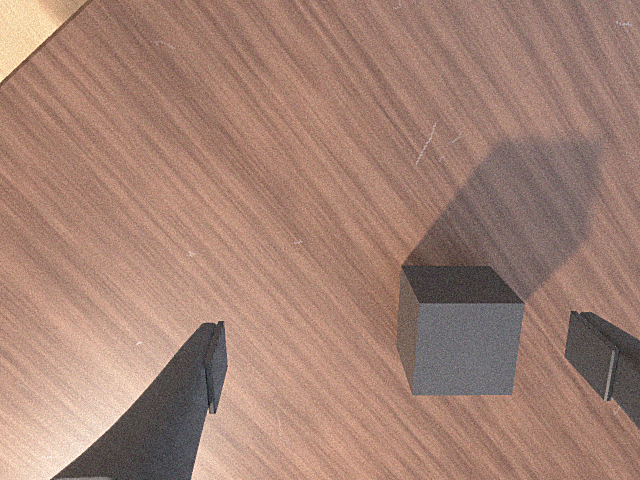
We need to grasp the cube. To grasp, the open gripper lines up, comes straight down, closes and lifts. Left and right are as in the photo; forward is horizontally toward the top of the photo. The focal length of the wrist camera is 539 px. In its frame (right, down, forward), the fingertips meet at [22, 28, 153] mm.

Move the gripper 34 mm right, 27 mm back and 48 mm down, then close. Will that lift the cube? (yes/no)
yes
